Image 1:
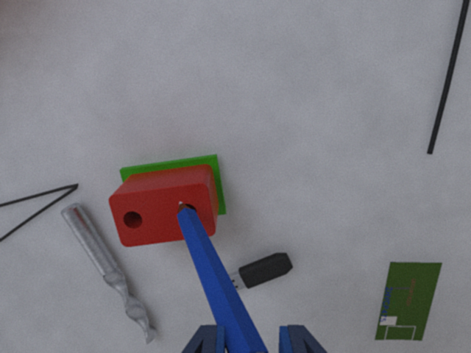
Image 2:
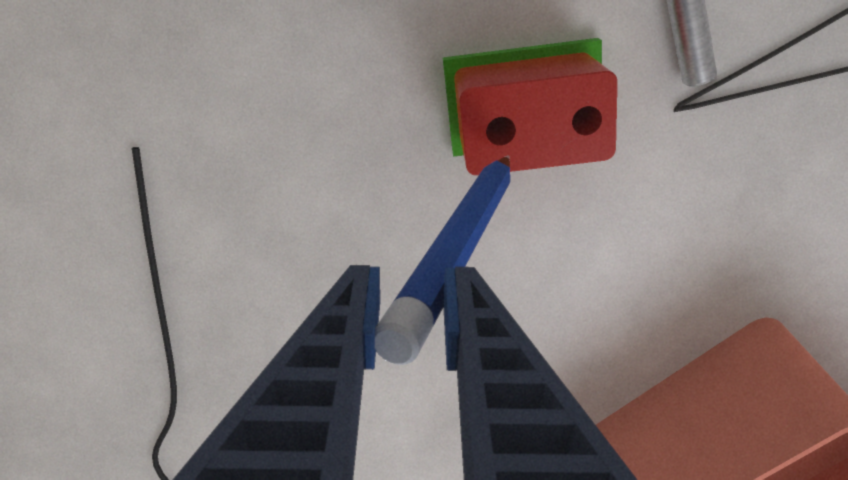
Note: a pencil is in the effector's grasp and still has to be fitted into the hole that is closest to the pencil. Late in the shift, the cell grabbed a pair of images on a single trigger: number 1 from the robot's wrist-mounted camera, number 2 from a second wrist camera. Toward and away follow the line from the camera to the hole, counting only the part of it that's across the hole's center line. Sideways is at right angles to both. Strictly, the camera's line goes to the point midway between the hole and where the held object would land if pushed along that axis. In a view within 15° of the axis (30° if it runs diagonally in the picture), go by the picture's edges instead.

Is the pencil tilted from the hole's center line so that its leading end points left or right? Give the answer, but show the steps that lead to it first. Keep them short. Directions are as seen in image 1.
Leading end at [180, 202]
50 mm back along its center line: [203, 253]
If it were straight, that would be at [158, 258]
The difference has a component of 40.9 px right
At about 2.79 px/mm, that's 40.9 / 2.79 = 14.7 mm
Its back end leans asin(14.7 / 50) = 17° that way, so its leading end points left
=> Left
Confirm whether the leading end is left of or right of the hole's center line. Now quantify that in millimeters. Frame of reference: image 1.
Left, 5.1 mm
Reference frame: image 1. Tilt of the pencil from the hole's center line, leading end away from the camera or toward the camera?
Away
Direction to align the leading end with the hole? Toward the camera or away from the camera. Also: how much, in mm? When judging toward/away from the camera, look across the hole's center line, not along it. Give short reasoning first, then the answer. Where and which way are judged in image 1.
Image 1: leading end at [180, 202], hole at [187, 212]
Image 2: leading end at [508, 156], hole at [500, 131]
Let g be the gap along the axis, d the offset away from image 1's camera, and s the offset to the right in image 1
s ≈ -5.1 mm
In image 1 it looks -3.8 mm out along the axis: 0.45 g + 0.89 d + 0.03 s = -3.8
In image 2 it looks 8.8 mm out along the axis: 0.32 g - 0.65 d - 0.69 s = 8.8
Solving: g = 4.0 mm, d = -6.1 mm
=> Away, 6.1 mm
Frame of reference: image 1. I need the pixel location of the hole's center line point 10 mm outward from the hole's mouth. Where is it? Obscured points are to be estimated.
[184, 221]
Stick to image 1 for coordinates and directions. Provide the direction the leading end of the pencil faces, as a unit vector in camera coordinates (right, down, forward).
[-0.32, -0.30, 0.90]
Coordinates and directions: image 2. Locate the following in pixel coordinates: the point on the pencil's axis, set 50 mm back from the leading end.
[472, 215]
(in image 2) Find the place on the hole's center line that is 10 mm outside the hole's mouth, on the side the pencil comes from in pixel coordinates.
[504, 140]
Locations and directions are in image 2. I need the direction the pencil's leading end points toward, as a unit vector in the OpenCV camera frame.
[0.31, -0.43, 0.85]
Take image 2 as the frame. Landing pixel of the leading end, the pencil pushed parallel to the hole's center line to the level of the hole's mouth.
[506, 152]
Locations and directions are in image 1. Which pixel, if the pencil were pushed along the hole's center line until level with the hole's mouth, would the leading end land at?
[181, 199]
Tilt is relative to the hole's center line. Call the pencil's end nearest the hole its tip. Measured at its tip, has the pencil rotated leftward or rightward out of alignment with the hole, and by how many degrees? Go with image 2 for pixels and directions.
Rightward, 17°
